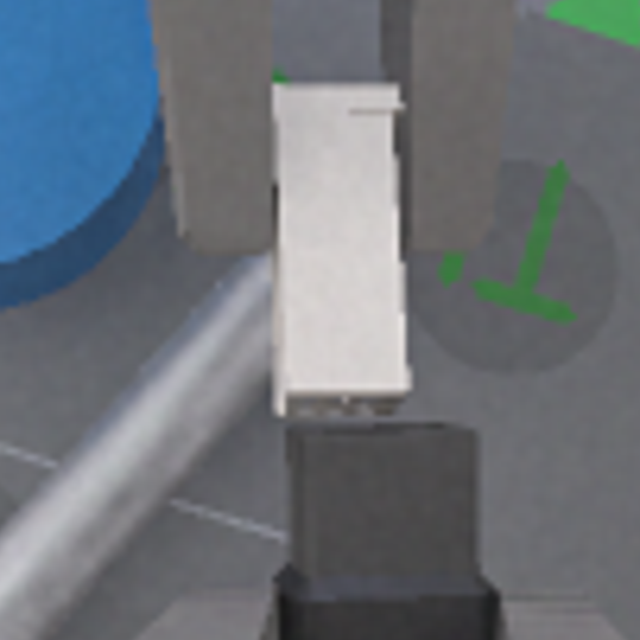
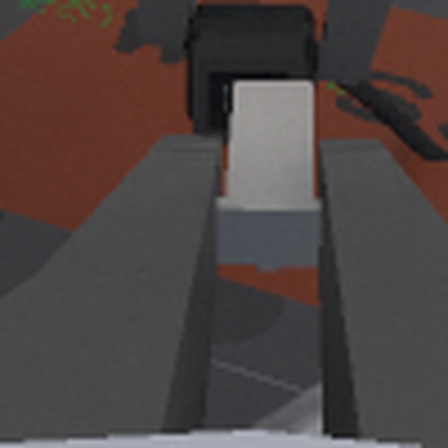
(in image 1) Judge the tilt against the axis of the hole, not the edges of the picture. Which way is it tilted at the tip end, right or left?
right
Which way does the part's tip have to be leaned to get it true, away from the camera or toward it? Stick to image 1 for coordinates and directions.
Away
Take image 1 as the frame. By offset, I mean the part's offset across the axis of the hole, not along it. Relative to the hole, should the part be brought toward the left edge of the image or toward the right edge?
It should be brought toward the right edge.
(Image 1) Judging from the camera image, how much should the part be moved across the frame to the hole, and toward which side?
3.1 mm toward the right
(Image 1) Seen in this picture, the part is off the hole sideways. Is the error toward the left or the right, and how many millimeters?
Toward the left, 3.1 mm
